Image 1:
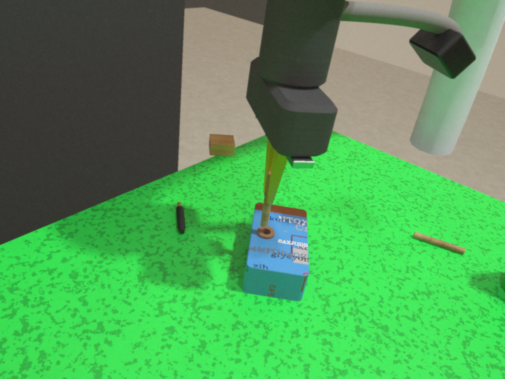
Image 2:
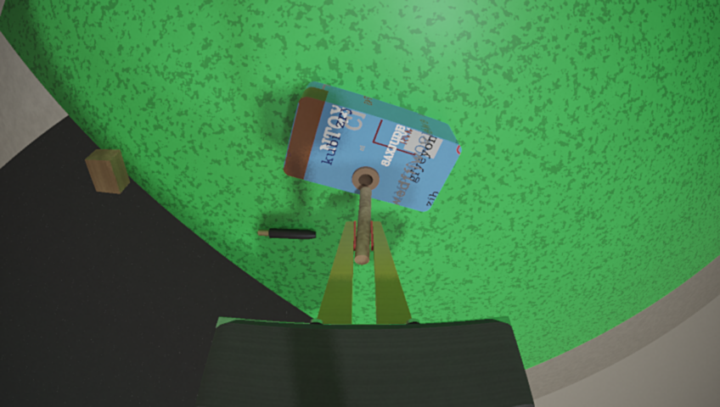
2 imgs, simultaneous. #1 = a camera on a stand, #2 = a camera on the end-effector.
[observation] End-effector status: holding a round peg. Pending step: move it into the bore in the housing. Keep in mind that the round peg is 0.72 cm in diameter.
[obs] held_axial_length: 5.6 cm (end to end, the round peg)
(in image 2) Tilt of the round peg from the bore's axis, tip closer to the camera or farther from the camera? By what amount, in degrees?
Closer, 1 degree
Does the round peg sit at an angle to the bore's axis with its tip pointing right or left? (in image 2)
Right
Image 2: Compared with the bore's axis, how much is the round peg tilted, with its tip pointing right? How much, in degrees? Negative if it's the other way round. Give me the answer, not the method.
2
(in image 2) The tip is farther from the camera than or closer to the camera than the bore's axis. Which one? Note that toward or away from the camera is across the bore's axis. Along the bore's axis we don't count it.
Farther
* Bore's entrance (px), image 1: (266, 231)
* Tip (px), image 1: (264, 225)
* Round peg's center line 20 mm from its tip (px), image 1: (266, 207)
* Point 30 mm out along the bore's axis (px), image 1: (270, 205)
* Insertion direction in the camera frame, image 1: [-0.13, 0.84, 0.53]
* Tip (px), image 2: (365, 191)
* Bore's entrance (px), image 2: (365, 180)
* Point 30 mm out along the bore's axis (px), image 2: (365, 210)
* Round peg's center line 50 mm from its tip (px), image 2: (362, 251)
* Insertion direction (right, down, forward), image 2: [0.01, -0.61, 0.79]
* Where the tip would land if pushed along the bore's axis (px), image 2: (365, 184)
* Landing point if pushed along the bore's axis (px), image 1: (262, 231)
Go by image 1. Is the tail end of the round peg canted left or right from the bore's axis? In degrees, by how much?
Left, 2 degrees
